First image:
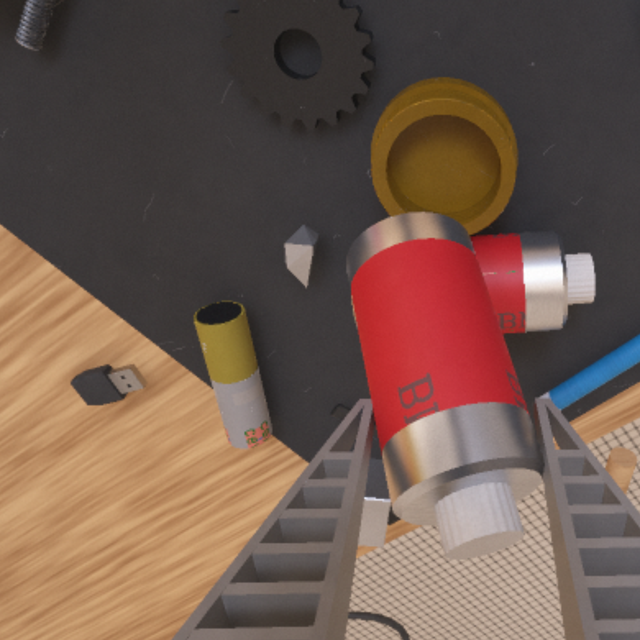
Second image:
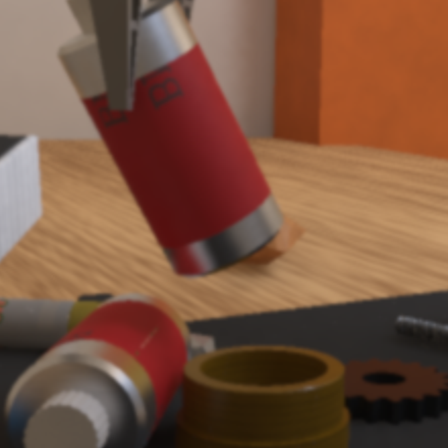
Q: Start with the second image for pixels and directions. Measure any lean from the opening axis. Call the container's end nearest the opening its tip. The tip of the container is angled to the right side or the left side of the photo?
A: It is angled to the right side.

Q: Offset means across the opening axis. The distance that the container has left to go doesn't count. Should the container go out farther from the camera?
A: No

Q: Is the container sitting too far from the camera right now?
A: Yes

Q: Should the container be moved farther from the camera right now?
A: No

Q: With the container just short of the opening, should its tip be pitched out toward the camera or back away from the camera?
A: Out toward the camera

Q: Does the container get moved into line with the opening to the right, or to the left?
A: right

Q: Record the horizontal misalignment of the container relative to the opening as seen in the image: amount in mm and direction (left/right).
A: 11.6 mm left
